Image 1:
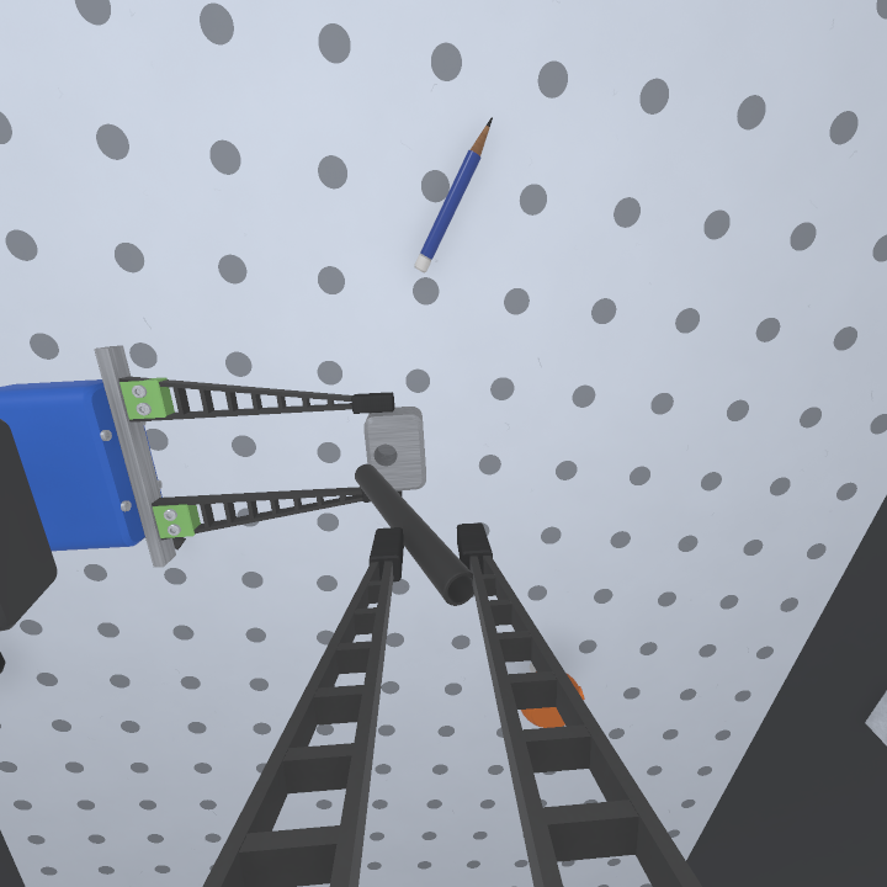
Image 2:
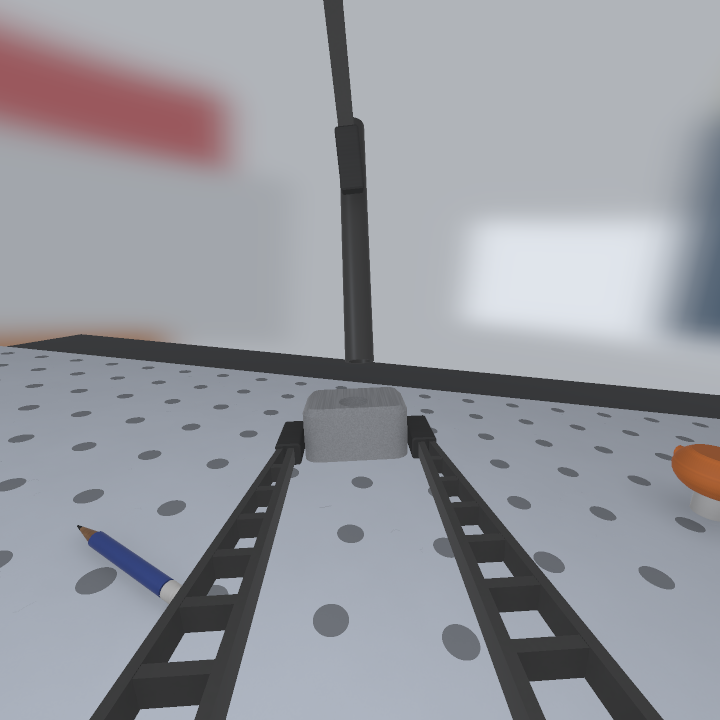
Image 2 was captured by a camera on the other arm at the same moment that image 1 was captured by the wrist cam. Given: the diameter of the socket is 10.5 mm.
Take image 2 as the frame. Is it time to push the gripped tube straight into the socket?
Not yet. Swing the gripped tube's tail end 22° closer to the camera, pivoting on its tip. Shift the gripped tube 3 mm left and 7 mm farther from the camera. Then push it straight in.
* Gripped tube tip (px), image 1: [365, 474]
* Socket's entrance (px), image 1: [385, 455]
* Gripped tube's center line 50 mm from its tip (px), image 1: [407, 524]
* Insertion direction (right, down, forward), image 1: [-0.06, -0.28, 0.96]
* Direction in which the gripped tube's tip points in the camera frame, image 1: [-0.43, -0.25, 0.87]
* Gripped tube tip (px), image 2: [359, 361]
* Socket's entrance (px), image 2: [353, 401]
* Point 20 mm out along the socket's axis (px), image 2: [351, 346]
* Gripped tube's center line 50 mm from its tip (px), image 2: [354, 221]
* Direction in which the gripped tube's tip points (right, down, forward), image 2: [0.04, 0.98, -0.18]
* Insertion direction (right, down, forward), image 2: [0.03, 0.98, 0.20]
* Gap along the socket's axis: 16 mm
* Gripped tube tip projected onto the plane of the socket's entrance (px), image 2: [361, 408]
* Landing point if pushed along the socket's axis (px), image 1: [369, 461]
